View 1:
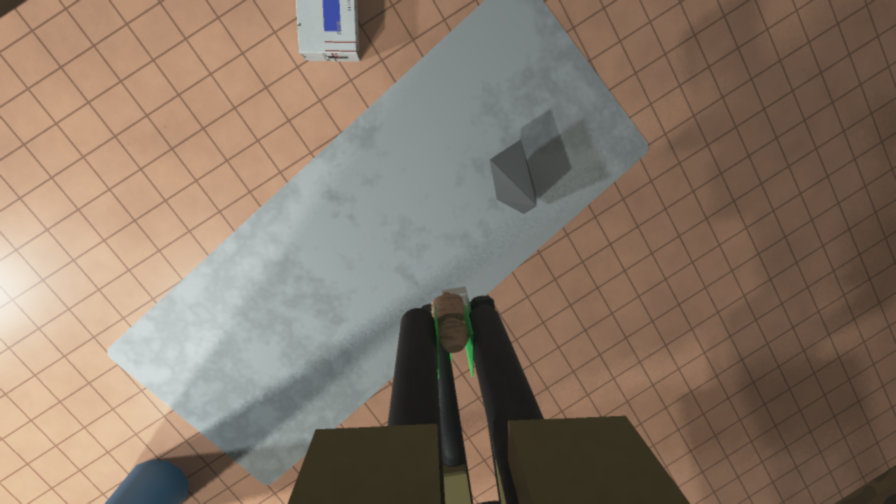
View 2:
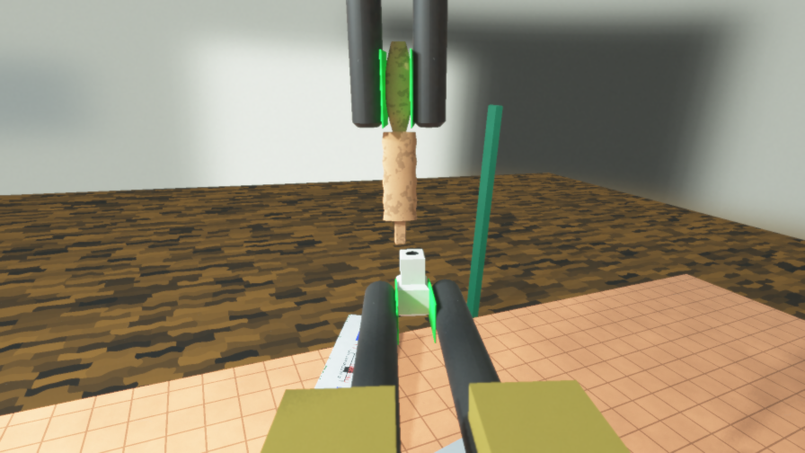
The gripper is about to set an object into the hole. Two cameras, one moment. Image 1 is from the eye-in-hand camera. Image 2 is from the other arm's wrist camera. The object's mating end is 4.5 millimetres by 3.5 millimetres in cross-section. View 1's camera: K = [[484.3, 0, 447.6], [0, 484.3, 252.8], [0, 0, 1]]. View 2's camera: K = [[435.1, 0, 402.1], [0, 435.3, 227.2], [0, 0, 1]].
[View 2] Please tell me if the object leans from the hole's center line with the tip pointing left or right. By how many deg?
0 deg
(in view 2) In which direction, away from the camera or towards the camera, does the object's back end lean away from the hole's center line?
away
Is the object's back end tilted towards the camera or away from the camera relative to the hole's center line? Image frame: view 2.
away
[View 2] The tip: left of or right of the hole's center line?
left
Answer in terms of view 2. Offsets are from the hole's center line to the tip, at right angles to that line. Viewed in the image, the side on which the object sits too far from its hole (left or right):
Left
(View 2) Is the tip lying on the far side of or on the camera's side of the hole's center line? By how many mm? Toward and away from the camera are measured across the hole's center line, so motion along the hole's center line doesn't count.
far side, 10 mm
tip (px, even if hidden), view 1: [446, 296]
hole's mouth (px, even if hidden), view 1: [458, 315]
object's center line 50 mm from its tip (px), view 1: [451, 326]
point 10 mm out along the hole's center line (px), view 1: [459, 323]
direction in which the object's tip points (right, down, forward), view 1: [-0.04, -0.11, 0.99]
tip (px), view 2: [400, 243]
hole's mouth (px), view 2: [412, 253]
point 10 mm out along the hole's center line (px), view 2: [411, 228]
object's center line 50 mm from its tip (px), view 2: [399, 113]
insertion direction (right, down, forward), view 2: [0.01, 0.95, 0.32]
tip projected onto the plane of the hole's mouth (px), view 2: [400, 244]
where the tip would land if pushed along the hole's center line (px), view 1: [446, 296]
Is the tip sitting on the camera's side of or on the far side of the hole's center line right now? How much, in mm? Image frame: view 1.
camera's side, 10 mm
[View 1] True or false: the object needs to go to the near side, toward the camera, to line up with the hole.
False
